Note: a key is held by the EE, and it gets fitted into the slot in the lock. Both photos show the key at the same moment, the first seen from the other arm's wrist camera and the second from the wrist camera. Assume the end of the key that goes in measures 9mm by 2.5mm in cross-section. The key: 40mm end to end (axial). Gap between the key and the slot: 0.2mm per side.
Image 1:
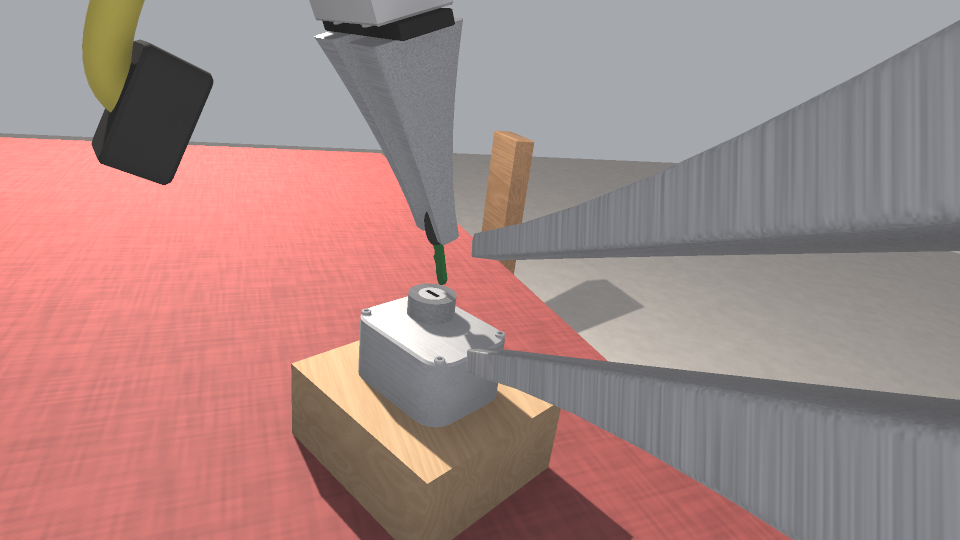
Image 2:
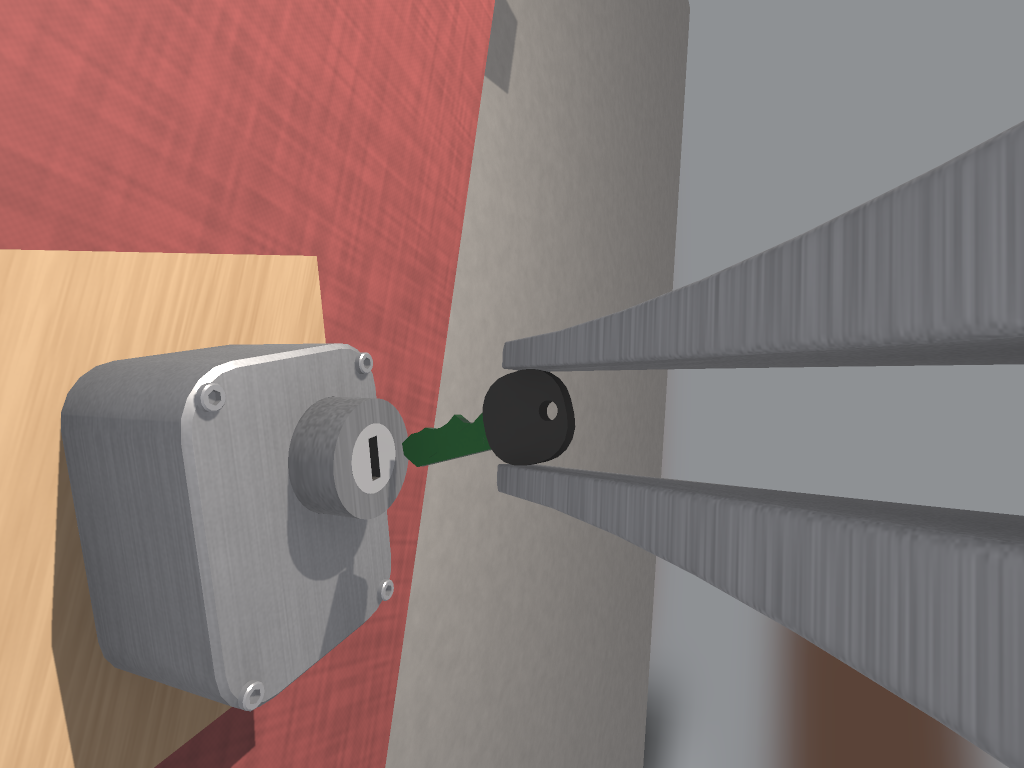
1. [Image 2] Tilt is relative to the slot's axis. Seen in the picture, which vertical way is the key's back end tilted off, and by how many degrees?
Up, 15°

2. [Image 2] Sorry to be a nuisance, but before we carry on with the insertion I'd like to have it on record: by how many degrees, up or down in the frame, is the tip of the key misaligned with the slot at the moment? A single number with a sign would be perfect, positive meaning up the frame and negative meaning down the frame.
-15°

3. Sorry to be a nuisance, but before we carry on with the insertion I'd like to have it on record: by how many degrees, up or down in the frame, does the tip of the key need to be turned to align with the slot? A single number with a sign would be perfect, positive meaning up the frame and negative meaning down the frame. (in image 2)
+15°

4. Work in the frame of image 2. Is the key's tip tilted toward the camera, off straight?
No.

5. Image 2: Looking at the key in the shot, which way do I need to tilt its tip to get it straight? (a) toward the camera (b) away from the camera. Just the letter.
a

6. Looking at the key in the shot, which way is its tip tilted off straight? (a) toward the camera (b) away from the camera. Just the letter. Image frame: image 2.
b

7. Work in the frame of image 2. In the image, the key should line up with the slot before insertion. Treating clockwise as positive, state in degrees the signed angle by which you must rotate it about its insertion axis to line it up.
-14°

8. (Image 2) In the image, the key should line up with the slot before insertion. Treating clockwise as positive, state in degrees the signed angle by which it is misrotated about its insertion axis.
+14°

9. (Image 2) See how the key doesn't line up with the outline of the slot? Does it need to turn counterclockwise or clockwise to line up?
counterclockwise

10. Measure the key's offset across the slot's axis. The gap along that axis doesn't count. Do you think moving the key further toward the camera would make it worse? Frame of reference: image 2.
No

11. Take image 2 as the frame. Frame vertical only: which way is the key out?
Toward the top

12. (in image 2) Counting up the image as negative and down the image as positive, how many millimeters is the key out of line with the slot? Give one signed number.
-2.5 mm
